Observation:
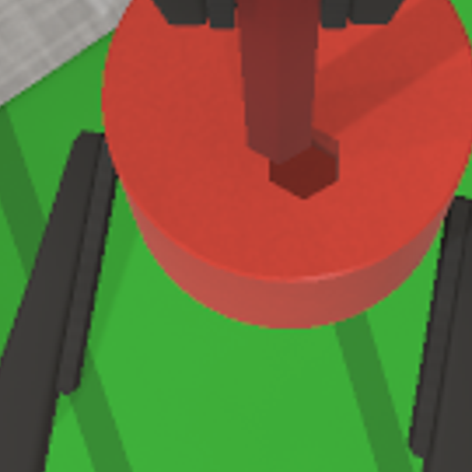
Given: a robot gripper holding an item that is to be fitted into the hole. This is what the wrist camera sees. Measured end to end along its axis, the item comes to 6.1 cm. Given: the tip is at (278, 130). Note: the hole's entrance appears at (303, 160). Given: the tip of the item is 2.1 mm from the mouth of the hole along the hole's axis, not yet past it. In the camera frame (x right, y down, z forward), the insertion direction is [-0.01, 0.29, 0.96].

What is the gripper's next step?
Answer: Move the item 3 mm right and 3 mm down in the image. Then push it straight in.
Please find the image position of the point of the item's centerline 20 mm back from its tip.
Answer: (278, 80)
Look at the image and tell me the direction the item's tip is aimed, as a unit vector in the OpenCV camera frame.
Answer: [-0.01, 0.29, 0.96]
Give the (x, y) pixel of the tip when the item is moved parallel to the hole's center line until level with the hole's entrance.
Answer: (278, 134)
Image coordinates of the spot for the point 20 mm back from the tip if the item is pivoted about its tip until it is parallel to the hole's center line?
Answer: (278, 80)
